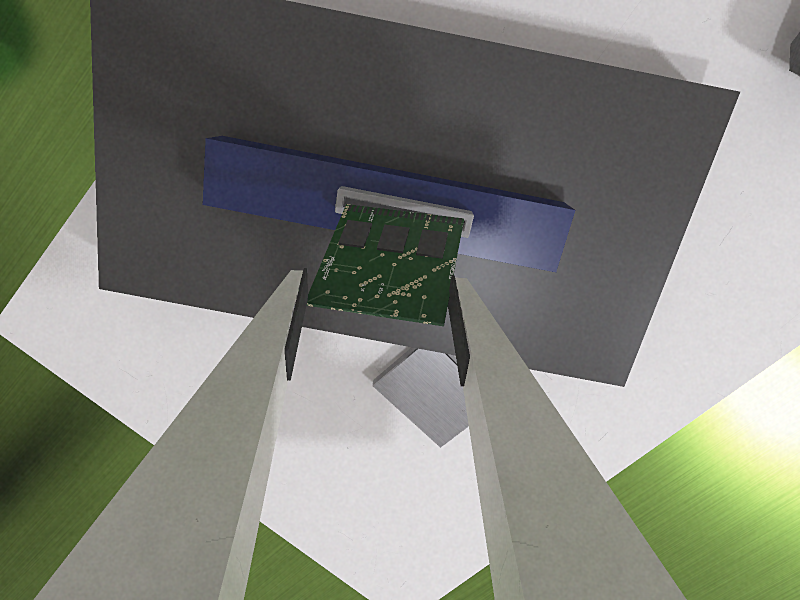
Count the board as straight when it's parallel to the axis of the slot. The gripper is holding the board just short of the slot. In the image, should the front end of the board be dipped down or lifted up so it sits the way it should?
down

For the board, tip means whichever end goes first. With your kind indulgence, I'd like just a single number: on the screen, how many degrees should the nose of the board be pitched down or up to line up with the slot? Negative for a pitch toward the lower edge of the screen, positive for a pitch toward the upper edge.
-28.6°

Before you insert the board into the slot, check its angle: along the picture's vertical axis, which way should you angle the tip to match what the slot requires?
Down

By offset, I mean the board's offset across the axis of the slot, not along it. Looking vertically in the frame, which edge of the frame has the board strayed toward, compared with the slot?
The top edge

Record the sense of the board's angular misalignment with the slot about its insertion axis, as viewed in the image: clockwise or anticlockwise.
anticlockwise

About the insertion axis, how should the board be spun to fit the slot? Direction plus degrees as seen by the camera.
CW 7.7°

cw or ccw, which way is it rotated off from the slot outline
ccw

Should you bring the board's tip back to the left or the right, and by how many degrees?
The left, 9.4°

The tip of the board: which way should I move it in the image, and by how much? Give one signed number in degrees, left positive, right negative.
9.4°

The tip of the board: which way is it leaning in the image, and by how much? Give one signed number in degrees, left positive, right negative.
-9.4°
